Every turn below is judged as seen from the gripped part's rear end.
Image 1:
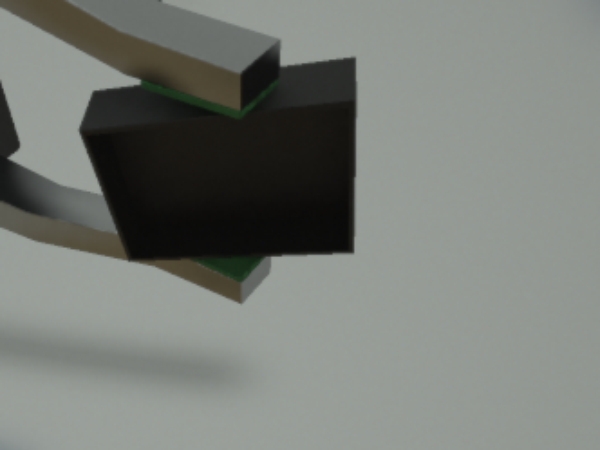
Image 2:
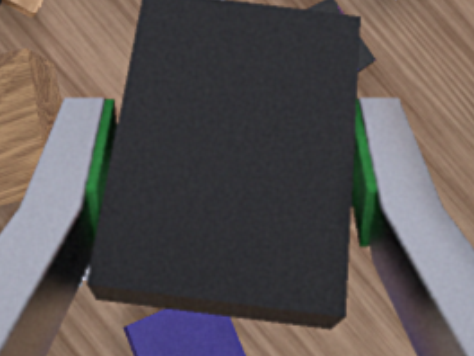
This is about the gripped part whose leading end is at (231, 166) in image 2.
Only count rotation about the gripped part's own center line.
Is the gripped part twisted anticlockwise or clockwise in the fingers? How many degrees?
7° clockwise
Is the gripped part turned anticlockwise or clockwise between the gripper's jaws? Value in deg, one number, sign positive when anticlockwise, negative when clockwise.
-7
